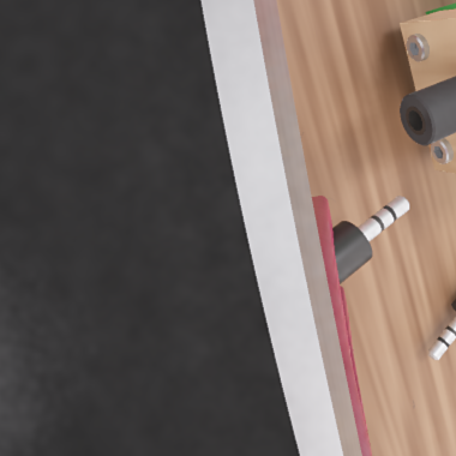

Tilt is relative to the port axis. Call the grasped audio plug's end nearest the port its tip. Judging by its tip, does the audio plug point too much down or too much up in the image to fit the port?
up
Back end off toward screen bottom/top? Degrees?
Toward screen bottom, 10°
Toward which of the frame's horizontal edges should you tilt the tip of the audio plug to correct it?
Toward the bottom edge
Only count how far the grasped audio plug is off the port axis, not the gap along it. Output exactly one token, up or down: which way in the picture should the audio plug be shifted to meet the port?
up
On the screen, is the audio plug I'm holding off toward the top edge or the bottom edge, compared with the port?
bottom
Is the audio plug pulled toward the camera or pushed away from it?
pushed
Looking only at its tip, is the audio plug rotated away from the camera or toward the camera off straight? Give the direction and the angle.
Away from the camera, 4°
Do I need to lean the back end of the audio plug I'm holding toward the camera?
No.
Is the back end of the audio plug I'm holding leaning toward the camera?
Yes.
